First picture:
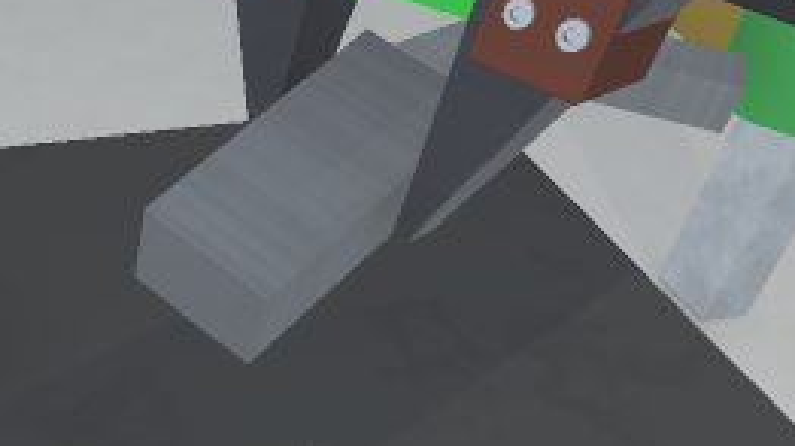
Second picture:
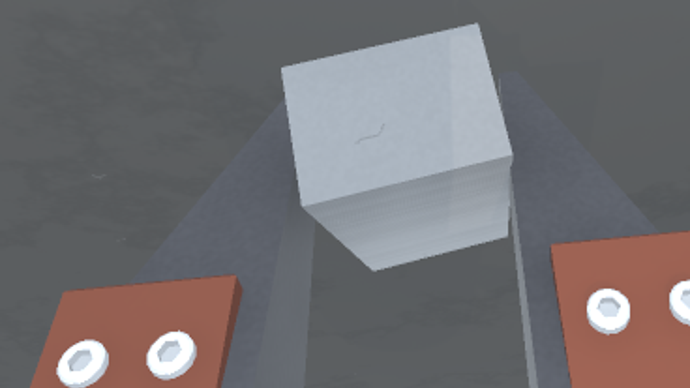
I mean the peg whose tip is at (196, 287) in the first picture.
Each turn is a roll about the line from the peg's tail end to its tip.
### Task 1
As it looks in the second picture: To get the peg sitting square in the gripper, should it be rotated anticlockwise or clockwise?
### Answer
Clockwise
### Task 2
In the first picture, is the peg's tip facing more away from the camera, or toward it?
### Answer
Toward
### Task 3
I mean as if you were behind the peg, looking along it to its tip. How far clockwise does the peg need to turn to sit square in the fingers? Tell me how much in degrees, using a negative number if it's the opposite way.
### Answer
9
